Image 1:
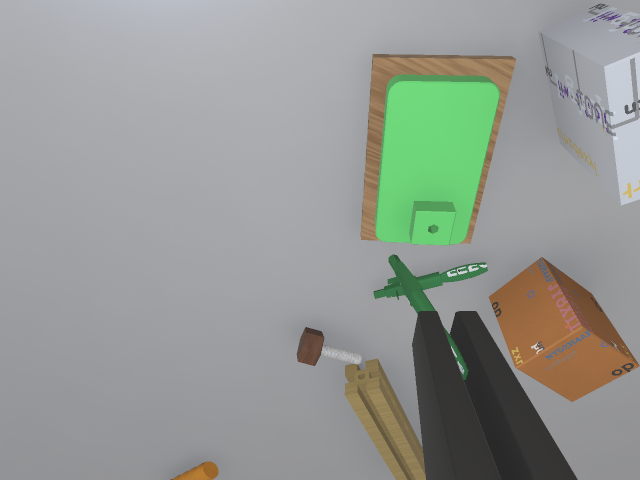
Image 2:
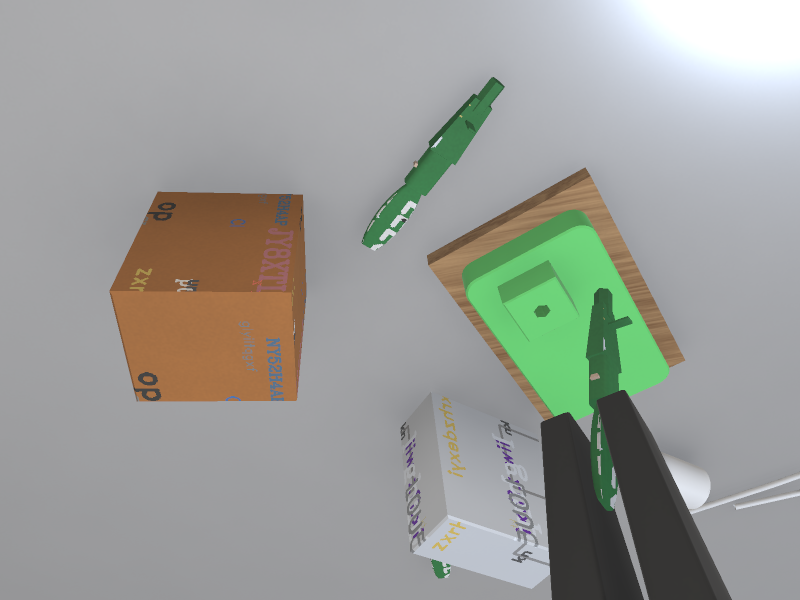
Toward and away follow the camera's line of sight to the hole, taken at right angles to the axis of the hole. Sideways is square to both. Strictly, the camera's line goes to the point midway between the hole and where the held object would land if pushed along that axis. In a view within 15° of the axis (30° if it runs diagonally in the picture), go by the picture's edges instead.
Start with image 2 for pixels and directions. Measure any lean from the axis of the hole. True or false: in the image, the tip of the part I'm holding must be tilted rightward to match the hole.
False
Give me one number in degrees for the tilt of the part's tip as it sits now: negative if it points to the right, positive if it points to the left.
-17.4°
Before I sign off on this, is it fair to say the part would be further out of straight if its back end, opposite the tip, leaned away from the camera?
Yes
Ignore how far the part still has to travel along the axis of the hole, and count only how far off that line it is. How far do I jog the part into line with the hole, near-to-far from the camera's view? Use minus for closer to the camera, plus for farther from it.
+8 mm
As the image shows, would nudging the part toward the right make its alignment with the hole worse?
Yes
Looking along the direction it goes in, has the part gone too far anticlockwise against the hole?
Yes
